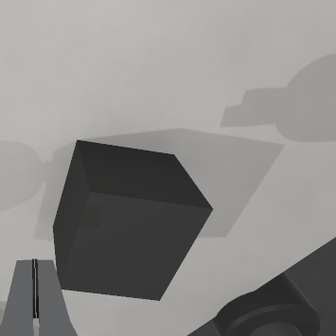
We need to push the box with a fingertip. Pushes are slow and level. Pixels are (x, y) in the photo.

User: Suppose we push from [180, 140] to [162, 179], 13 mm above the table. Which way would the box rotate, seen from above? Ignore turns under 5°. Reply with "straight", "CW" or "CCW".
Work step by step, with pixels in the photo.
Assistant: In the photo, it goes mostly down.
The center of mass is at [117, 219]. Projected to the push's height, it's at [112, 204].
The push's line passes right of the center of mass.
Pushing down, right of the center of mass, turns it clockwise.
Answer: CW
